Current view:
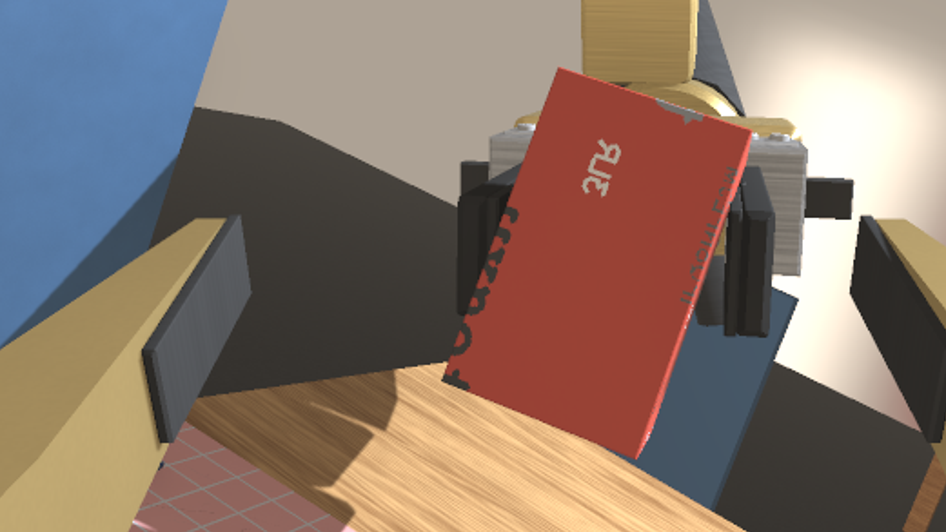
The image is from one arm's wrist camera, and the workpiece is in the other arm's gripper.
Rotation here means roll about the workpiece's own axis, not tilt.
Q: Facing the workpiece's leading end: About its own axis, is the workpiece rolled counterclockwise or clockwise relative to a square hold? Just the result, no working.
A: Clockwise
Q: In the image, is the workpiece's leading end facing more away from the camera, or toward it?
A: Toward
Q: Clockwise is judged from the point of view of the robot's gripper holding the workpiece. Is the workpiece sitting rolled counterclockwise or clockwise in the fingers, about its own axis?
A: Counterclockwise
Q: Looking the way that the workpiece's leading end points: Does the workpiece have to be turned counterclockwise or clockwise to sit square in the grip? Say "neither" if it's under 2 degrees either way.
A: Clockwise
